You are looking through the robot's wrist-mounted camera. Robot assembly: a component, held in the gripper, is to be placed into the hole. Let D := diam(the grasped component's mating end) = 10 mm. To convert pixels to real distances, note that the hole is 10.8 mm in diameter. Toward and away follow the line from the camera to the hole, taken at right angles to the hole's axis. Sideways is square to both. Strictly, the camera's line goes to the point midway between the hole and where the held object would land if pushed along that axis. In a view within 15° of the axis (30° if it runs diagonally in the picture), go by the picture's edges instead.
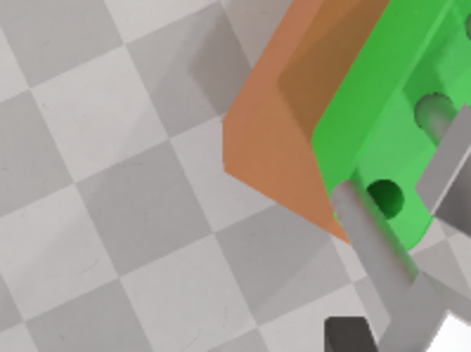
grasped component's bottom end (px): [349, 199]
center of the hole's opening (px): [383, 199]
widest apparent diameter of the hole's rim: 42 px
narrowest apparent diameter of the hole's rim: 41 px
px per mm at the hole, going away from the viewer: 3.8
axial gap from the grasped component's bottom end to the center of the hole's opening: 2.9 mm
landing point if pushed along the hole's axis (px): [347, 194]
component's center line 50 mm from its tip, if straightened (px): [387, 299]
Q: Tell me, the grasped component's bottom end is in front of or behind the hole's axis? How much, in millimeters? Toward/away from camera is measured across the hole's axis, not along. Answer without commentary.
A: in front, 4.9 mm
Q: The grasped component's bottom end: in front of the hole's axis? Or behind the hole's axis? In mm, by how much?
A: in front, 4.9 mm
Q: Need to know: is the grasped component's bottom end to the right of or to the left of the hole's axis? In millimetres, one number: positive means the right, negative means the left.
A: -8.0
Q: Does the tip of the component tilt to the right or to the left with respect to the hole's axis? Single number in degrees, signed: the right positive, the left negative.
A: -4.2
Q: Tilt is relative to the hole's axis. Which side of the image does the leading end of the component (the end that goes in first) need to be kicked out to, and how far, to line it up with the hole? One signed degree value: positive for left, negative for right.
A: -4.2°
